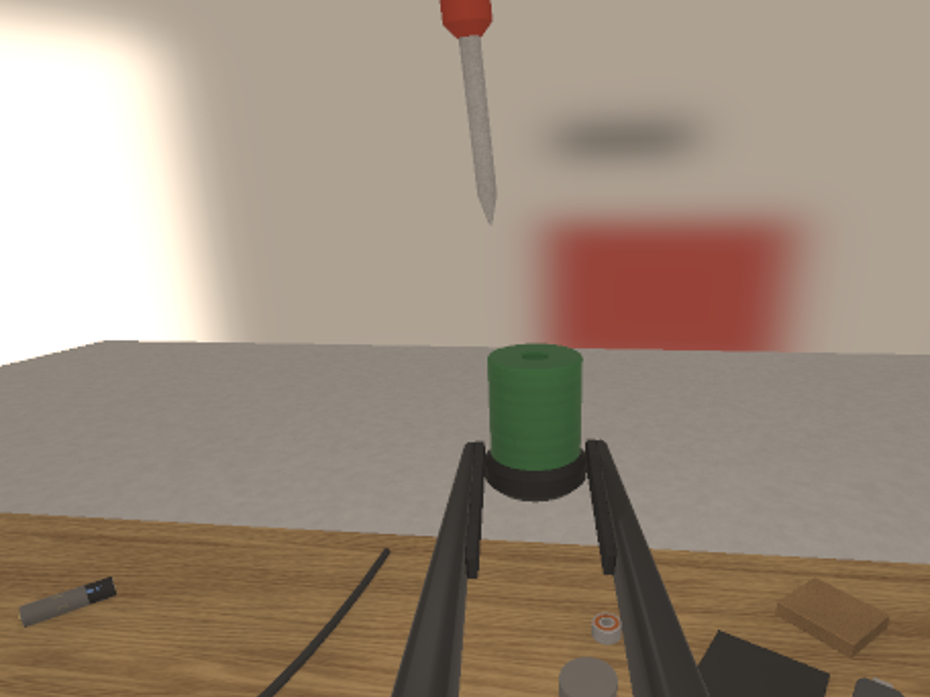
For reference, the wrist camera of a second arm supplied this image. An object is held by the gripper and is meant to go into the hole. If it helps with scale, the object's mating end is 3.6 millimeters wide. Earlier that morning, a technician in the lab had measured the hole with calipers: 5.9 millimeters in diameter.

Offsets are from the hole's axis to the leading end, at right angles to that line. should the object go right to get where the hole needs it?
yes

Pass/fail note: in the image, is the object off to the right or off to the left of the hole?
Off to the left

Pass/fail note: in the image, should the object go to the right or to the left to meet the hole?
To the right

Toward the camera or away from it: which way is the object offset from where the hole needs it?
Toward

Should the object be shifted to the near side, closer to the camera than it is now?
No

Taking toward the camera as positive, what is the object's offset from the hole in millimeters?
3.2 mm

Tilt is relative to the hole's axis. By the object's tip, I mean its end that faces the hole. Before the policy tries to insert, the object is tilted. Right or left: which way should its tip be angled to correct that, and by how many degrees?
Left, 5 degrees

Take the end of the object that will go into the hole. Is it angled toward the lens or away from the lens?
Away from the lens

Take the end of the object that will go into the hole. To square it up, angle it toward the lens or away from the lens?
Toward the lens
